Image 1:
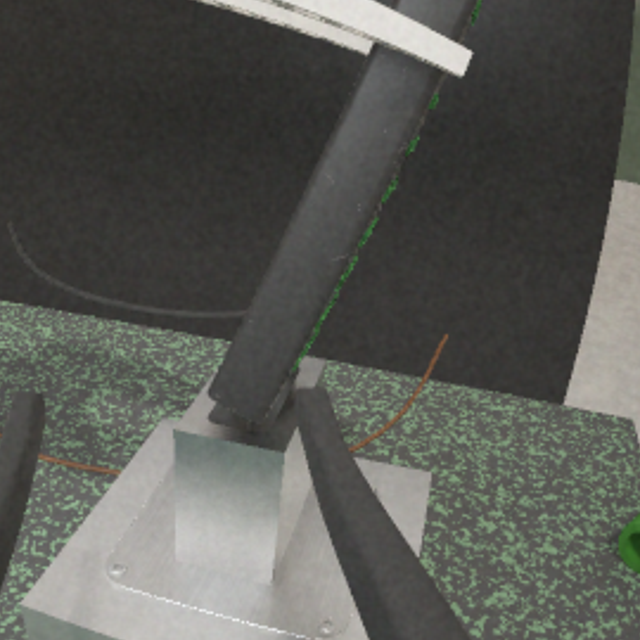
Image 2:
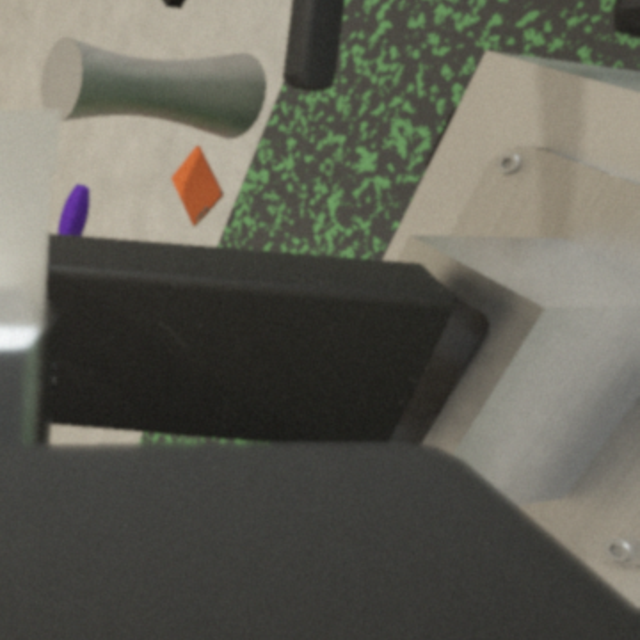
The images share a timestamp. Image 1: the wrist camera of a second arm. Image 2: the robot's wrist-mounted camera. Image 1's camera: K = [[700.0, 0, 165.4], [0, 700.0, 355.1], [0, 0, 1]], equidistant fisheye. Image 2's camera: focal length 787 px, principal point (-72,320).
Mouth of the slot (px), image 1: (256,391)
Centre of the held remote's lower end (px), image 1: (252,383)
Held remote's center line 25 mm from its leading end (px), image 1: (291,308)
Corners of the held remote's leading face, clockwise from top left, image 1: (248,347), (292,372), (257,426), (206,396)
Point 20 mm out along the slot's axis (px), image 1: (259,329)
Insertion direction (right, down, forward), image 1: [0.02, 0.88, 0.47]
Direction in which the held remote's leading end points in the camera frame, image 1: [-0.35, 0.80, 0.49]
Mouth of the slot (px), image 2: (410,379)
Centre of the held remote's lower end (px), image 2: (401,360)
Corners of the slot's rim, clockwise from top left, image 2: (420,276), (495,320), (400,479), (340,427)
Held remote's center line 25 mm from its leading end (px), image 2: (278,350)
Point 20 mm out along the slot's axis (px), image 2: (337,384)
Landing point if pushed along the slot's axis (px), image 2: (421,359)
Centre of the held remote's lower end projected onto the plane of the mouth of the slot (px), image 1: (251,400)

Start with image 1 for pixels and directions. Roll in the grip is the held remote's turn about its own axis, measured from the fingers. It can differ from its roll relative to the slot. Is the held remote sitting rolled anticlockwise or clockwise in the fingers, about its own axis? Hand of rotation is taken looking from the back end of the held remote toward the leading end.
Clockwise

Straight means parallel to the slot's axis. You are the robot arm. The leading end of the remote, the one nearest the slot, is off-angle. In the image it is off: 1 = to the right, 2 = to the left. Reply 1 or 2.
2

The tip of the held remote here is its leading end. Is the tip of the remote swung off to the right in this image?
No.

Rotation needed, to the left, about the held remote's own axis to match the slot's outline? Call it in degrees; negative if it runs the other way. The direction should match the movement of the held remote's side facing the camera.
-1

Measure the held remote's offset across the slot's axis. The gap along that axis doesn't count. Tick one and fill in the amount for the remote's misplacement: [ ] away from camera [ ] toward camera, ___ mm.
Toward camera, 5 mm

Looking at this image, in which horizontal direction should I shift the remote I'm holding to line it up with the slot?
To the right.

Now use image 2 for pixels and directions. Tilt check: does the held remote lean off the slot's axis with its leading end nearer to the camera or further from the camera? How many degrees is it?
20° nearer

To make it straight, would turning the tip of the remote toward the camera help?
No

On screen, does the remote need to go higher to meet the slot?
No

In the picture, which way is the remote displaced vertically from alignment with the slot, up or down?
Up
